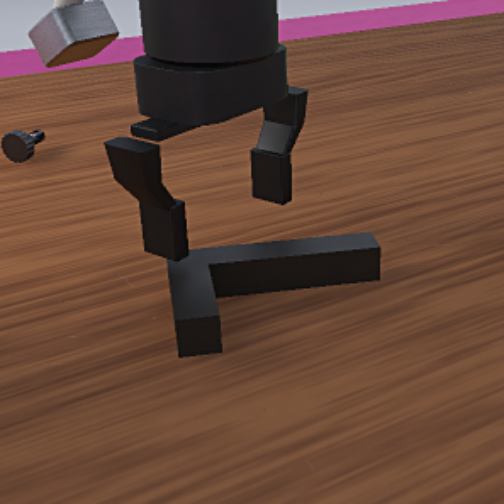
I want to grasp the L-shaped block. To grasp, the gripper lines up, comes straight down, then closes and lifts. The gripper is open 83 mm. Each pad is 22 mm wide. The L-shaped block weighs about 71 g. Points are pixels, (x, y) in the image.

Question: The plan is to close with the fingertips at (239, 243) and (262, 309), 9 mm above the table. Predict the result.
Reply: It's held firmly, and lifts cleanly.
